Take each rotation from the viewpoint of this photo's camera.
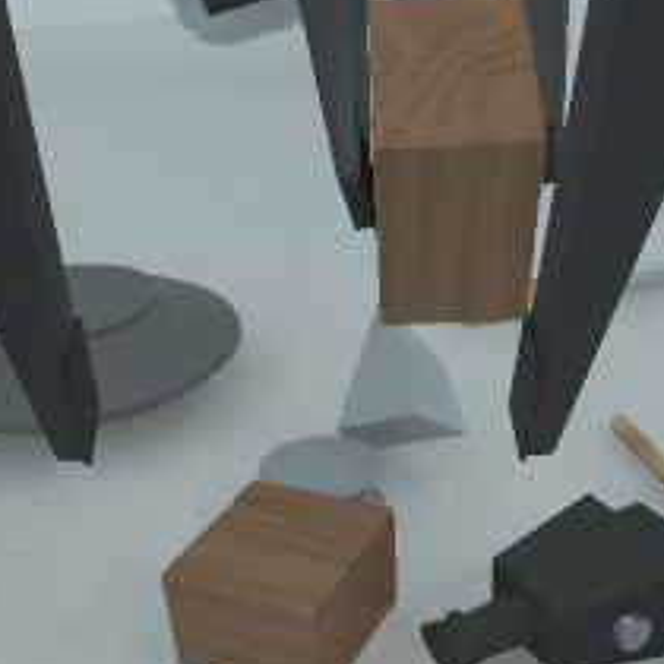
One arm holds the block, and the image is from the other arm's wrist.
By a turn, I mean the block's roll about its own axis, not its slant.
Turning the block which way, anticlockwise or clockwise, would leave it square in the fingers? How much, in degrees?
13° anticlockwise
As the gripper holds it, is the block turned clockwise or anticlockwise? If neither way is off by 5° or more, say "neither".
clockwise
